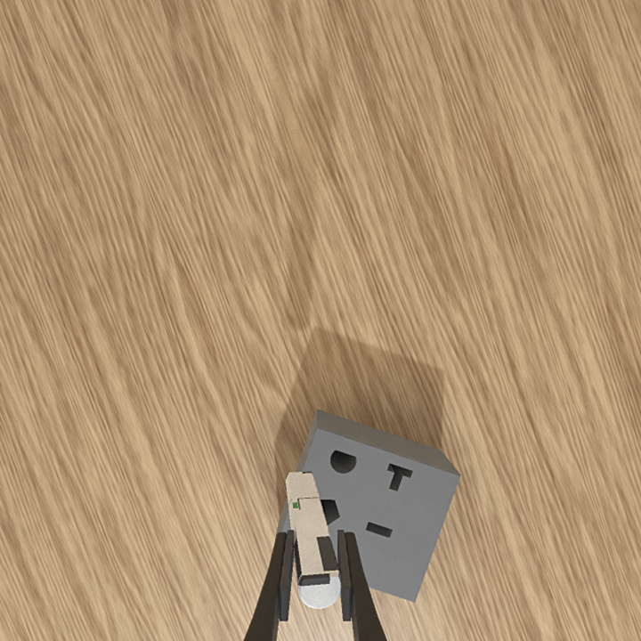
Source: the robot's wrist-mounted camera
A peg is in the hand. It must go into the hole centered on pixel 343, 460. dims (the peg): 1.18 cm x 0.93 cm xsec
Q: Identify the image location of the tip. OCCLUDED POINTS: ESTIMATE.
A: (299, 479)
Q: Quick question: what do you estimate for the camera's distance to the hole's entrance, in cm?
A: 19.9 cm
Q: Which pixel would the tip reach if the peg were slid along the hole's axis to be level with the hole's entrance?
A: (301, 465)
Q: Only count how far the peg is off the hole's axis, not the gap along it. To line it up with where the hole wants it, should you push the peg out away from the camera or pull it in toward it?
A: Pull in
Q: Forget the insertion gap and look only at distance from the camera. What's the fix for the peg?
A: Move it toward the camera.
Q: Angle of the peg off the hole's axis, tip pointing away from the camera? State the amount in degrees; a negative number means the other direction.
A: 0
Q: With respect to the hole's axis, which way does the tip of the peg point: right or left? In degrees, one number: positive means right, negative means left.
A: -8
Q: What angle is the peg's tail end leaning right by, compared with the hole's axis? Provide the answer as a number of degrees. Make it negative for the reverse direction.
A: 8
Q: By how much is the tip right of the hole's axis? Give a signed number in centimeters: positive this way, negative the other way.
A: -1.93
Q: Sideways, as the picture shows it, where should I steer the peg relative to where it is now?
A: Further right
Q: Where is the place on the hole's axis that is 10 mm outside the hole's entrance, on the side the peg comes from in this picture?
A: (344, 469)
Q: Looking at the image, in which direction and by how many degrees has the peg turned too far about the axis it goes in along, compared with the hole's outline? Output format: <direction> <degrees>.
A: counterclockwise 19
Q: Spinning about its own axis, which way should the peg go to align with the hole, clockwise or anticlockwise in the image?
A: It should go clockwise.
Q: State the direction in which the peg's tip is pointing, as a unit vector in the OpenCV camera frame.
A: [-0.13, -0.03, 0.99]
